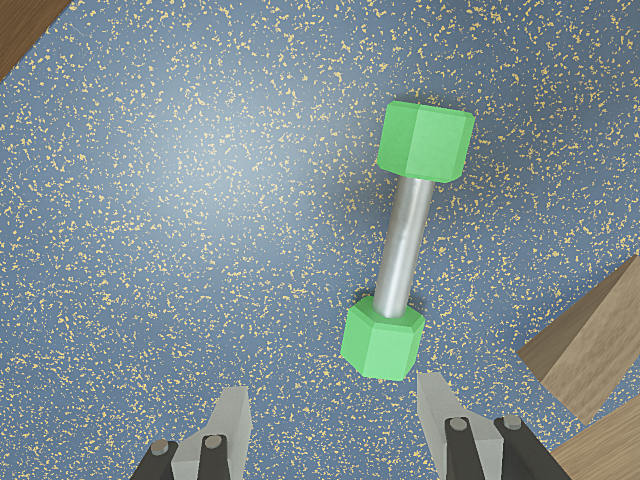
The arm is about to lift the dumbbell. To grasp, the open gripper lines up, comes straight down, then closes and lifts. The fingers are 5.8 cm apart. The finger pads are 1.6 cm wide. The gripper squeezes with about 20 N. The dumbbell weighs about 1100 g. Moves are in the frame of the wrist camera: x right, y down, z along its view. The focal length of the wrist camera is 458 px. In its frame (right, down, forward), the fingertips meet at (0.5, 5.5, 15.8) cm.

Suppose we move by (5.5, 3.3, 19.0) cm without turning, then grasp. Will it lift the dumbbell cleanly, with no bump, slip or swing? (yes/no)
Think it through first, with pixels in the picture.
Open fingertips: (360, 359) and (436, 353)
Their height above the table: 1.9 cm
Way in: a finger hits the dumbbell at (364, 373).
Answer: no

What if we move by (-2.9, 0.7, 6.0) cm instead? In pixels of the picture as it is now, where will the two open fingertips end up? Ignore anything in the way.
(208, 376) and (329, 367)

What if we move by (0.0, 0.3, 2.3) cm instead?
(258, 392) and (404, 381)

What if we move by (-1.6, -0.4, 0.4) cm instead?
(207, 390) and (370, 379)

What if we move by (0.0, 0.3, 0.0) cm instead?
(249, 414) and (416, 402)

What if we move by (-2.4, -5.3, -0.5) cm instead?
(176, 254) and (349, 242)

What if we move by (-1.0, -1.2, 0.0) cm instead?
(220, 372) and (387, 360)
